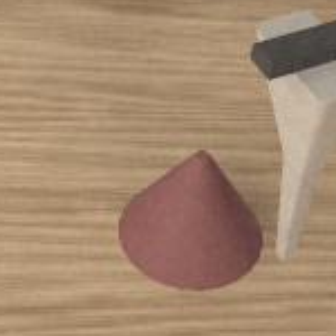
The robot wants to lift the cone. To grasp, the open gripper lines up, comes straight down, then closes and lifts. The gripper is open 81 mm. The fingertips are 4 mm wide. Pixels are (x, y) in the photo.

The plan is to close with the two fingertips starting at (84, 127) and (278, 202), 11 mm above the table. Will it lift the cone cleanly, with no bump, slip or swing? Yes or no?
No
